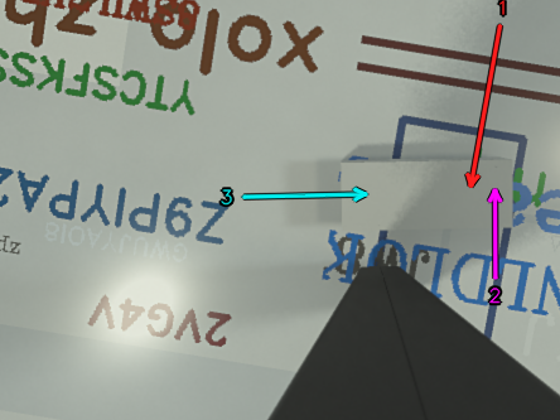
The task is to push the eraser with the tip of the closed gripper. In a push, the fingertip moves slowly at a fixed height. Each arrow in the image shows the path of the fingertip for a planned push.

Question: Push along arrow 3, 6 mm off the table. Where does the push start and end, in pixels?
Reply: From [244, 196] to [365, 194]

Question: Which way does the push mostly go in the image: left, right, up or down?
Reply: right

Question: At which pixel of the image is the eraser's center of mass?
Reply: [423, 192]

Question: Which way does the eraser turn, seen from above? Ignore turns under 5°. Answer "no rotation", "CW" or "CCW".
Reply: no rotation
